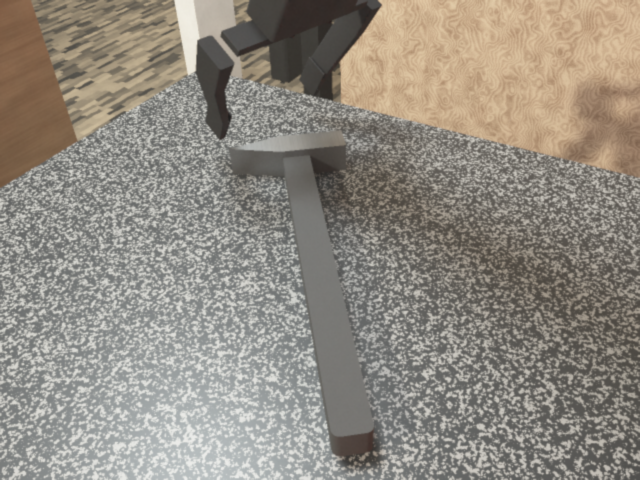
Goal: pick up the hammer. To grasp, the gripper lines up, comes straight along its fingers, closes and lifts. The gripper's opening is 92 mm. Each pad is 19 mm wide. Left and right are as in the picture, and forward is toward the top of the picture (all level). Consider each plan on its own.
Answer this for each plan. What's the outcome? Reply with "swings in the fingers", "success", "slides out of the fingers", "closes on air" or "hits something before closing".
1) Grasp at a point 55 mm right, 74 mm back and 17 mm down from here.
hits something before closing
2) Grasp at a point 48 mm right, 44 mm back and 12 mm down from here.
hits something before closing
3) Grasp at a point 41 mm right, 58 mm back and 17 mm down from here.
success
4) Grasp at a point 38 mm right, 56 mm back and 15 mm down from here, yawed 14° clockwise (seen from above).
success
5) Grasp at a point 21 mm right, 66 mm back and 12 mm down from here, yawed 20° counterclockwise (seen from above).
swings in the fingers
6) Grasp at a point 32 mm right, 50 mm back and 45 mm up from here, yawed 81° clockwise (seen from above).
closes on air
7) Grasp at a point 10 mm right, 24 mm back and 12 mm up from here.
closes on air
